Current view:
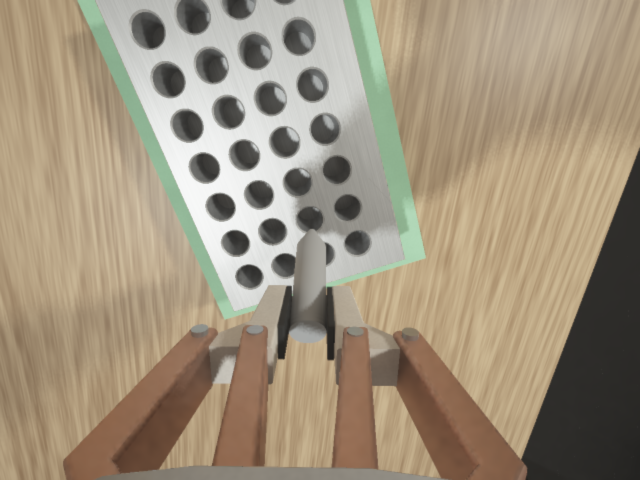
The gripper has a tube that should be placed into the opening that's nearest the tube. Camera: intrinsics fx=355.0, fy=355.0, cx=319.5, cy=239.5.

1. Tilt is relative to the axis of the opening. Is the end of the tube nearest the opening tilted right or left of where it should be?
right

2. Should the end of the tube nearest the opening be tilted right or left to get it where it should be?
left

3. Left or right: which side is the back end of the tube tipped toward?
Left

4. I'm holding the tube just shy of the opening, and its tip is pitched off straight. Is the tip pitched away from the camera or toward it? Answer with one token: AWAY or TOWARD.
TOWARD
